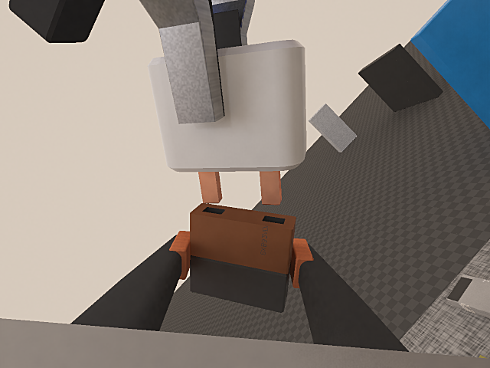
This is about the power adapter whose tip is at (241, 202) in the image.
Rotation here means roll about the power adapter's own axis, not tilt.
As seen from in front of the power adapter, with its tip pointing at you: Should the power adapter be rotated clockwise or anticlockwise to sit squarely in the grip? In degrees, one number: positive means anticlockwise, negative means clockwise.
0.0
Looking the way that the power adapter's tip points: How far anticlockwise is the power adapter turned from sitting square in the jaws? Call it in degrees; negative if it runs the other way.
0.0
